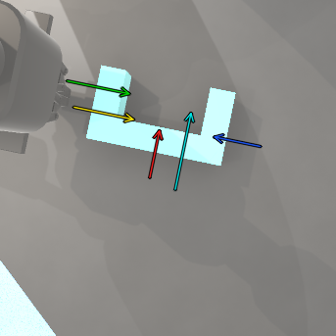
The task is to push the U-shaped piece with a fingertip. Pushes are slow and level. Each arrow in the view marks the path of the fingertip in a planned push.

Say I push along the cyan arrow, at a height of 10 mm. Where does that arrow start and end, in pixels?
From (175, 189) to (191, 113)

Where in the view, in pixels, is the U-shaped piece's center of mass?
(160, 125)

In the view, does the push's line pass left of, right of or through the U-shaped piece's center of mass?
Right of it

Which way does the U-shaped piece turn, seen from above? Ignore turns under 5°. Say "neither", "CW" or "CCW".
CCW
